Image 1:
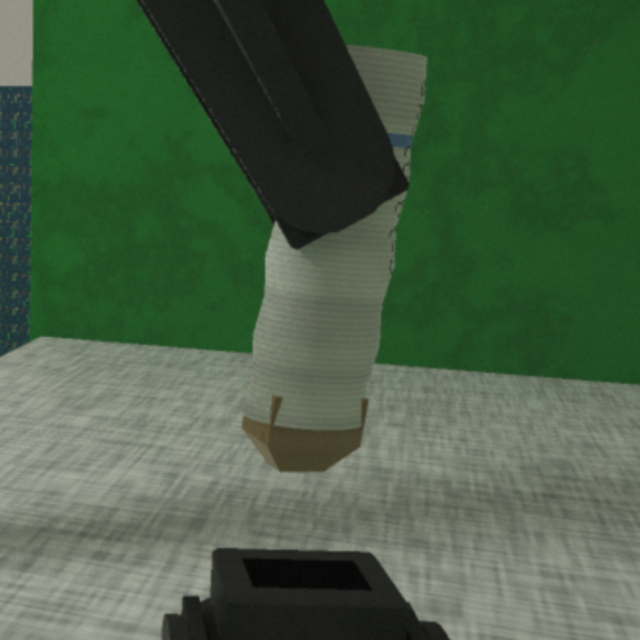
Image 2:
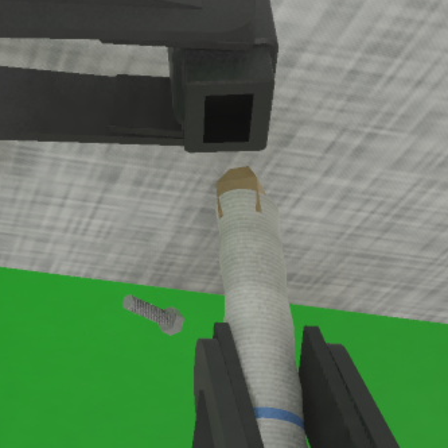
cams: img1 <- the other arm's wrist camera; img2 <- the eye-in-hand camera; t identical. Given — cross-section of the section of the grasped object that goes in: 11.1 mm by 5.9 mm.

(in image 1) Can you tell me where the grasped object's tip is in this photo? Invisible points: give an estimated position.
[295, 467]
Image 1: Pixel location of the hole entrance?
[305, 573]
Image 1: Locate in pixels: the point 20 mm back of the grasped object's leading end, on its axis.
[325, 286]
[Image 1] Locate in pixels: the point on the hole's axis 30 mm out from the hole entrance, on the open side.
[323, 303]
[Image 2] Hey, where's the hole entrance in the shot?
[227, 119]
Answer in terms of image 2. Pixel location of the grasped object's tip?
[243, 175]
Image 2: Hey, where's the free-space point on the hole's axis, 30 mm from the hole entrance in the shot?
[249, 293]
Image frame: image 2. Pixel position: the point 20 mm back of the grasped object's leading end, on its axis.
[257, 305]
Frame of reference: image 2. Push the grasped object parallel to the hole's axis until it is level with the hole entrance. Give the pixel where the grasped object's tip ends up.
[235, 113]
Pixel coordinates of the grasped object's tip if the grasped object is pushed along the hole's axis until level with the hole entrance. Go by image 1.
[288, 569]
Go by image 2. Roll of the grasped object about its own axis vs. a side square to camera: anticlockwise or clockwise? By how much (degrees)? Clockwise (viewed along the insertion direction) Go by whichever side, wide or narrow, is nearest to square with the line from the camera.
11 degrees anticlockwise
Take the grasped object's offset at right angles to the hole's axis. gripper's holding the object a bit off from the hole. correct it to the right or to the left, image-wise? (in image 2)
to the left
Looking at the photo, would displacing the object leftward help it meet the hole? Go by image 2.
Yes
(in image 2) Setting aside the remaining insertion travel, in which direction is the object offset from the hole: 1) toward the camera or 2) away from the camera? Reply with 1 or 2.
1
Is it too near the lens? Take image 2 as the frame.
Yes
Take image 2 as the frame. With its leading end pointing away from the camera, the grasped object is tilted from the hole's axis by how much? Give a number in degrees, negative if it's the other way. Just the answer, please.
-5
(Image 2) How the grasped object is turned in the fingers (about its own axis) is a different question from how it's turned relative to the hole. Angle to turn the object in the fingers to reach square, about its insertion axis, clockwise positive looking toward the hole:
+24°
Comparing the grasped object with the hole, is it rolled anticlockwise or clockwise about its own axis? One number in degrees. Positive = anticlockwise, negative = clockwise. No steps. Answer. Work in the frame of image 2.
18
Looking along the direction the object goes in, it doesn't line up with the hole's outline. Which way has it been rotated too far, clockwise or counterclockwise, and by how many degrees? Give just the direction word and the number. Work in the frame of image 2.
counterclockwise 18
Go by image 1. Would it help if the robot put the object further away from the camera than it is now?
No
